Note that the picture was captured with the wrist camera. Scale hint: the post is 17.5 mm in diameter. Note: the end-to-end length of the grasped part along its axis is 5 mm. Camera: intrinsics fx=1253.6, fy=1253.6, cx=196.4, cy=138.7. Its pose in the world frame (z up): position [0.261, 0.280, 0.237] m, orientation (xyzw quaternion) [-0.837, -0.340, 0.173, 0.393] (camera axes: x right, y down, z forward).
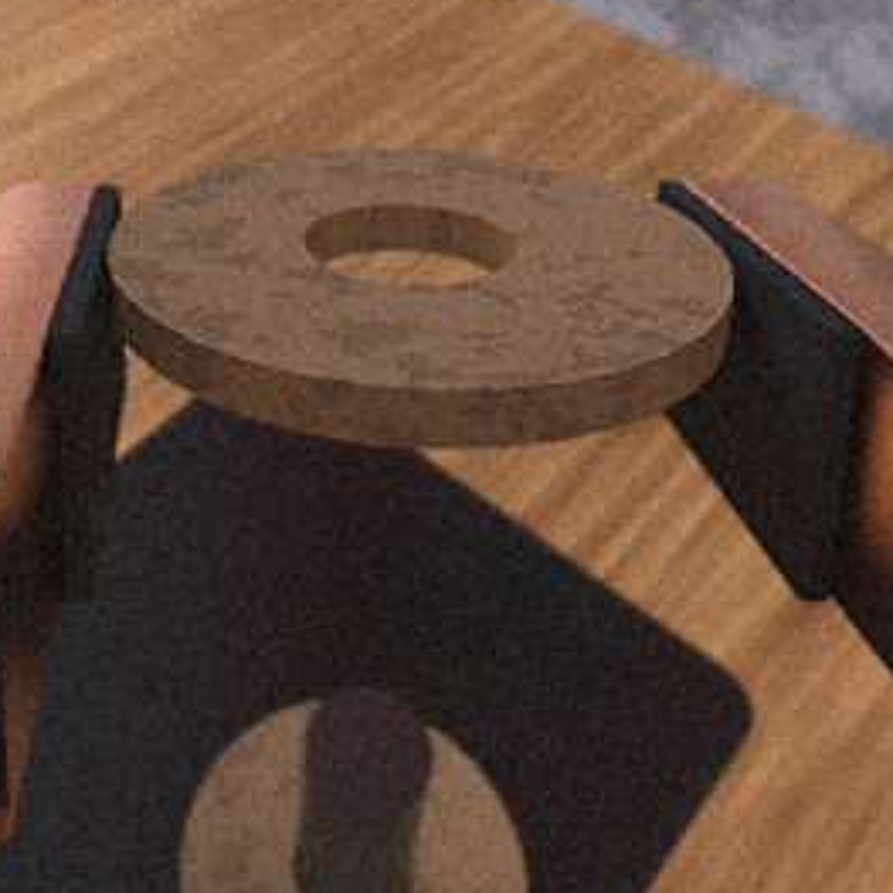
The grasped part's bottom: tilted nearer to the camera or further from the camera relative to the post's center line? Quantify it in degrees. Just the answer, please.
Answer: nearer, 21.1 degrees
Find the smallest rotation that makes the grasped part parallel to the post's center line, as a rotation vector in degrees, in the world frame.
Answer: [15, 15, 0]
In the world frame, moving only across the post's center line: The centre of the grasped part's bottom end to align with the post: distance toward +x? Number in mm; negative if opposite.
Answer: 0.9
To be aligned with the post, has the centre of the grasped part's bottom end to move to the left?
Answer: no
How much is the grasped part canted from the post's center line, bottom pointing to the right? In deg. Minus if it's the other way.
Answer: 4.5
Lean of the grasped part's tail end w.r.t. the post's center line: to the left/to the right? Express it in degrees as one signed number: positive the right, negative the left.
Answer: -4.5
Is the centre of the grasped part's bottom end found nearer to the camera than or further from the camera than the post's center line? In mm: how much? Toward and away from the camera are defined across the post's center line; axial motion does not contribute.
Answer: nearer, 1.8 mm
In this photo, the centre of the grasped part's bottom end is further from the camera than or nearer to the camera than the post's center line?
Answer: nearer
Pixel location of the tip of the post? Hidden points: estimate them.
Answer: [368, 748]
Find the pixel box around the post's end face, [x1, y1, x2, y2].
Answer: [304, 686, 433, 815]
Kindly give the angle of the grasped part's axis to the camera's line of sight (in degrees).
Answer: 65.6 degrees
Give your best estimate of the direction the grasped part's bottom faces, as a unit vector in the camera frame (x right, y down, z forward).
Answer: [0.02, 0.95, 0.30]
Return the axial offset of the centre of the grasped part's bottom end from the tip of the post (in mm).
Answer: 90.1 mm
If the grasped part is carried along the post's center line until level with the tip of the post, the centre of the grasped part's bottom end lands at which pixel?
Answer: [350, 758]
